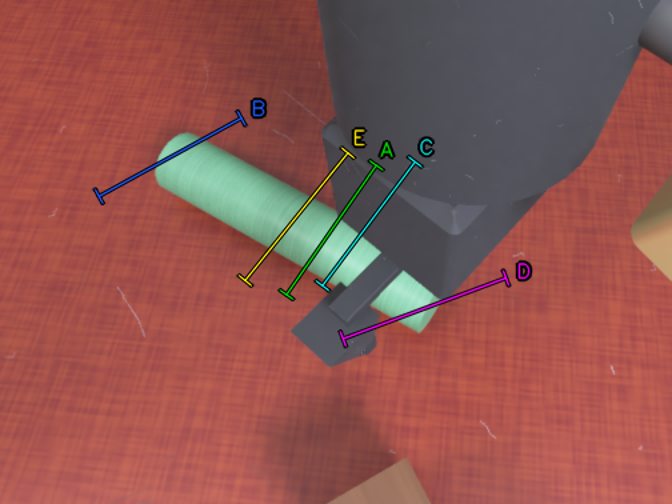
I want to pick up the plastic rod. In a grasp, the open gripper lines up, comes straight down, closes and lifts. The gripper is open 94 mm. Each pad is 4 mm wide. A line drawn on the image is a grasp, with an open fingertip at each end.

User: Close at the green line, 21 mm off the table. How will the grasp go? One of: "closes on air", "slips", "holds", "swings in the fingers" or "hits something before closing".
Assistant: holds
